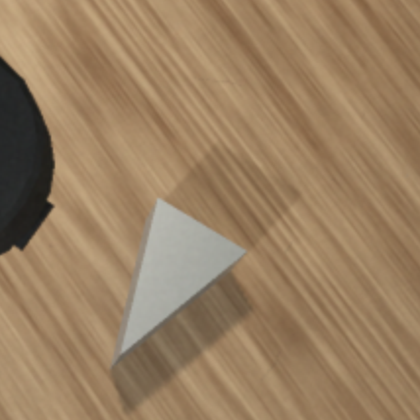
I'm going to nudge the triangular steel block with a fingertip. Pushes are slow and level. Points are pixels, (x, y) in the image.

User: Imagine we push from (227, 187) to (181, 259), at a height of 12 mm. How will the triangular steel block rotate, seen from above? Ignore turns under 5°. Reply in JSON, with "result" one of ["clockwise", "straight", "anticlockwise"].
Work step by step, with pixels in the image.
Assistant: In the image, it goes mostly down.
The center of mass is at (168, 276).
The push's line passes through the center of mass.
Pushing down, through the center of mass, slides it with almost no turn.
Answer: {"result": "straight"}
